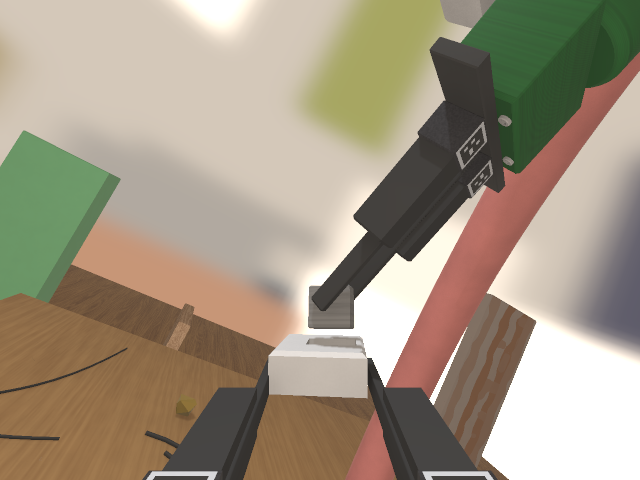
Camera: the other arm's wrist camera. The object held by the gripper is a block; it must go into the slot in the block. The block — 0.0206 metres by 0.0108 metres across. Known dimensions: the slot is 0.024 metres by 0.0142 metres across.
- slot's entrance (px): (331, 341)
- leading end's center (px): (331, 328)
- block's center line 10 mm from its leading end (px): (331, 307)
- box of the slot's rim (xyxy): [305, 338, 356, 345]
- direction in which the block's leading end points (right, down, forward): [-0.01, 0.96, -0.29]
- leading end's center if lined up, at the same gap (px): (331, 327)
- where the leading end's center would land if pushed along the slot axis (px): (331, 343)

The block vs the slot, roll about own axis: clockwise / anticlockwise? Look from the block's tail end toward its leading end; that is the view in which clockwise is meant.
clockwise

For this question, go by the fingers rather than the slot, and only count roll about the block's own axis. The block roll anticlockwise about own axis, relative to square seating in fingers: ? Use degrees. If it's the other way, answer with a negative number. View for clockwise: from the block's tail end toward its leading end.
14.5

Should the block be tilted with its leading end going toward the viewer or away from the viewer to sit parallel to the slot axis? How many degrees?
away, 11.7°

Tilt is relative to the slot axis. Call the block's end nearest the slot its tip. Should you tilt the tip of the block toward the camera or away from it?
away

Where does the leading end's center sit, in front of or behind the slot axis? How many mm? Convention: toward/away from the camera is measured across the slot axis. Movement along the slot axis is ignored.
Can't tell exactly from this view: somewhere between 10 mm in front and 0 mm. I'd look again from closer, or from another side.

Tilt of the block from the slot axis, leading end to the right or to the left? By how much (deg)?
right, 0.1°

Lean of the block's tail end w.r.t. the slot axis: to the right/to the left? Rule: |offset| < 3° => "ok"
ok
